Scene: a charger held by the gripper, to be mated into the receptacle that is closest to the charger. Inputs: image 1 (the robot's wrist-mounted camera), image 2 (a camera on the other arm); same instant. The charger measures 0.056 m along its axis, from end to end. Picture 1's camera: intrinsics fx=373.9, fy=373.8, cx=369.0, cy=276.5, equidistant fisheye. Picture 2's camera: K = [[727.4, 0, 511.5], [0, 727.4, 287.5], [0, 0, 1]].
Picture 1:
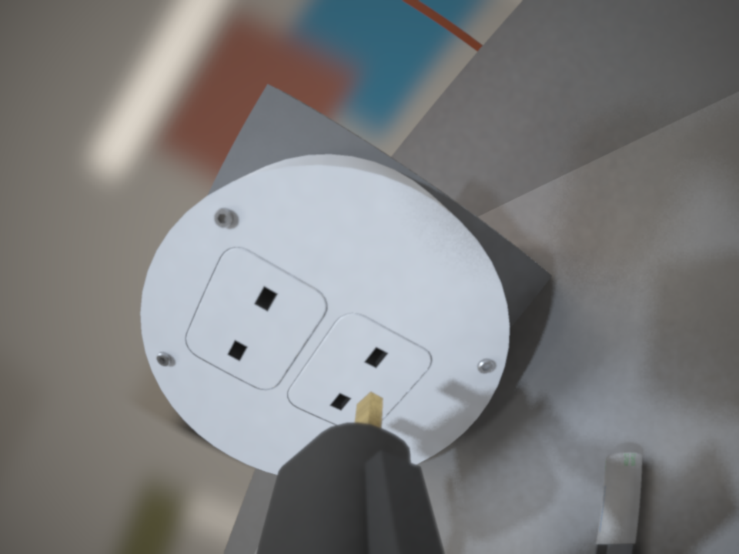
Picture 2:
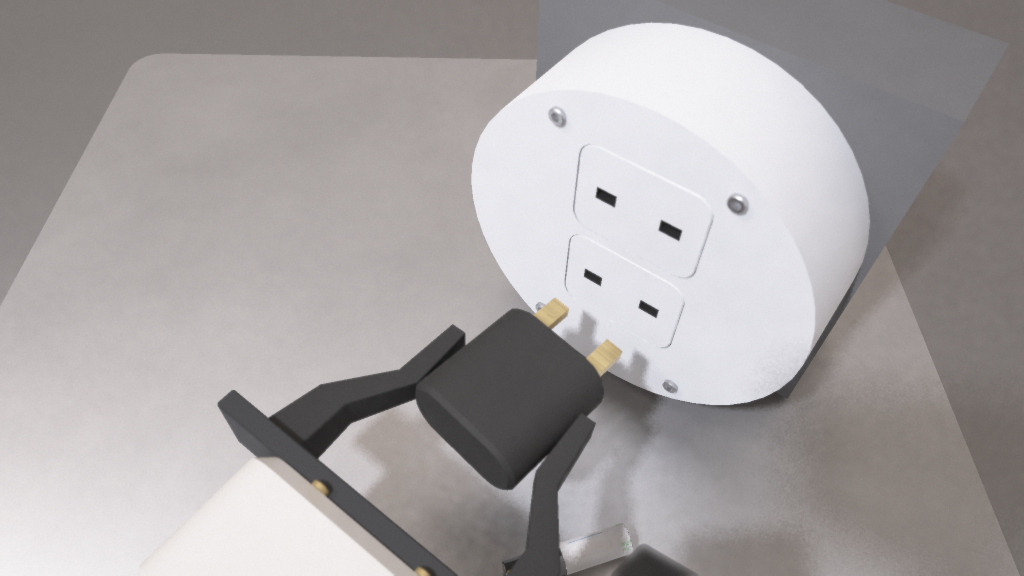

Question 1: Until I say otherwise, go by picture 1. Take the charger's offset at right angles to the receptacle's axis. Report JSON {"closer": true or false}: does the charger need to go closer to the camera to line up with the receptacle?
{"closer": false}

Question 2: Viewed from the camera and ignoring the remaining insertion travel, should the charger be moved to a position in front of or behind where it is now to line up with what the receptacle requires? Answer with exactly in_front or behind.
behind

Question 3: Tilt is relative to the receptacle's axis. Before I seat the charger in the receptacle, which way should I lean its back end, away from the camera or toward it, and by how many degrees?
Toward the camera, by 4 degrees.

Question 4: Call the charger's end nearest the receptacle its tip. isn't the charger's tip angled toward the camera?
yes

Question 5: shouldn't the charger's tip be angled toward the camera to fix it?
no

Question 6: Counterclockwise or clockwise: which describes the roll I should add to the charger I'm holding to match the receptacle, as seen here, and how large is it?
Counterclockwise, 3°.

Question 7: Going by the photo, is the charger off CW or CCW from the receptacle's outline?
It's off 3° CW.

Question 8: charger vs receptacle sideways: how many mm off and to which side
3.3 mm, left

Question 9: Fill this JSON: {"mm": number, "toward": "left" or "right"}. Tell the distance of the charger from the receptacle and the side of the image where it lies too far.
{"mm": 3.3, "toward": "left"}

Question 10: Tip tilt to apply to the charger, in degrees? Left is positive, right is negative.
+6°

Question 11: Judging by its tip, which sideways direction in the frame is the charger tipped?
Right
